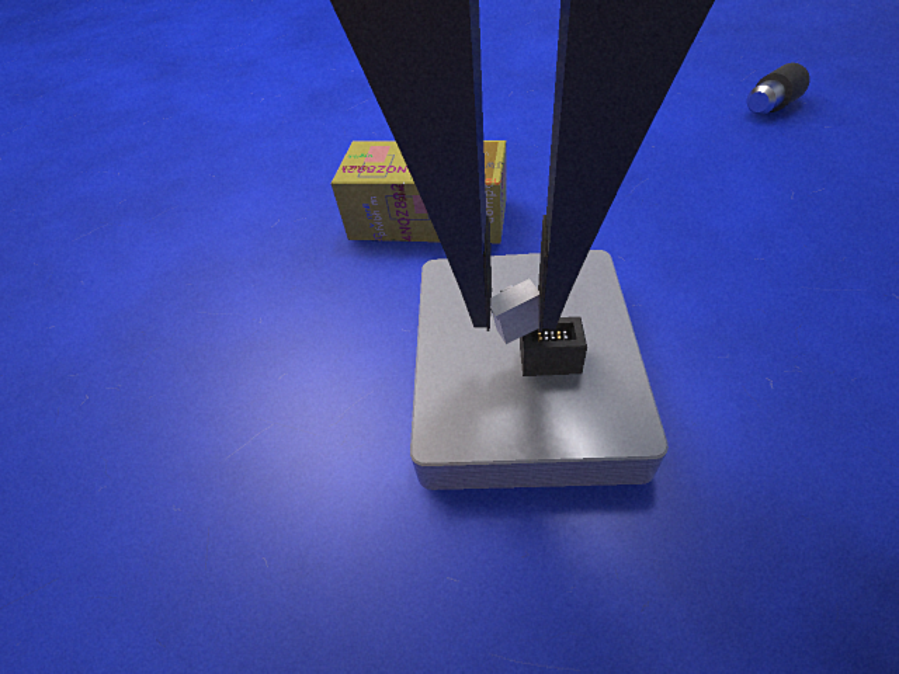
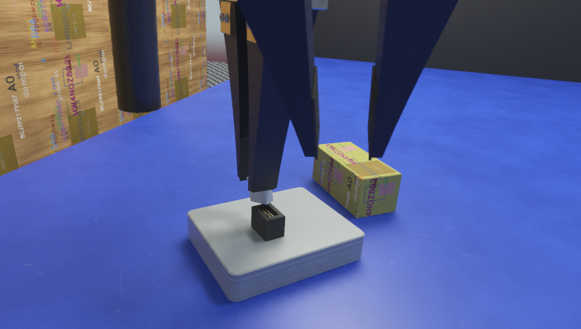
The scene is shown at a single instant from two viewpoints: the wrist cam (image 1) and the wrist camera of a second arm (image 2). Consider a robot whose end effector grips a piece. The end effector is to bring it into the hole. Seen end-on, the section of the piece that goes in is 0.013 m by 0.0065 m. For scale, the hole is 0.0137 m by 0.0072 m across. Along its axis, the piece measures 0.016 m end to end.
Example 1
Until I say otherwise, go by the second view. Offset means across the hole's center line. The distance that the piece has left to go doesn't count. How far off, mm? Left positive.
4 mm
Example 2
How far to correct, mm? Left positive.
-4 mm
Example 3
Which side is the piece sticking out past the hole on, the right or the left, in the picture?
left
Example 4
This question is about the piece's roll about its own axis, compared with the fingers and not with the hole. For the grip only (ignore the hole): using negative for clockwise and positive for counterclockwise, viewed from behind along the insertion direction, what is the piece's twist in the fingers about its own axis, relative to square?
28.2°
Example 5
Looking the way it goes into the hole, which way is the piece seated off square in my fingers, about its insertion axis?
Counterclockwise
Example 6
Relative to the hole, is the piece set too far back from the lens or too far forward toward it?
Too far back from the lens, 10 mm.
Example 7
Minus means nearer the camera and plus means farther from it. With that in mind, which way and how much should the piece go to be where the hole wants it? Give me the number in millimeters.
-10 mm
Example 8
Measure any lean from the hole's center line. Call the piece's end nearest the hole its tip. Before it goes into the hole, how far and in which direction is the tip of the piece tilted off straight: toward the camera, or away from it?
5.1° toward the camera
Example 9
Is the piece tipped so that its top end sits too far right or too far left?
left
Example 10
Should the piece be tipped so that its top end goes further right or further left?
right
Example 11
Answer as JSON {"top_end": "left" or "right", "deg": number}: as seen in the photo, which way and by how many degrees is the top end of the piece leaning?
{"top_end": "left", "deg": 8.3}
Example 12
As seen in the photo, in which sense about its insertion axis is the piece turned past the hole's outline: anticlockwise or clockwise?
anticlockwise
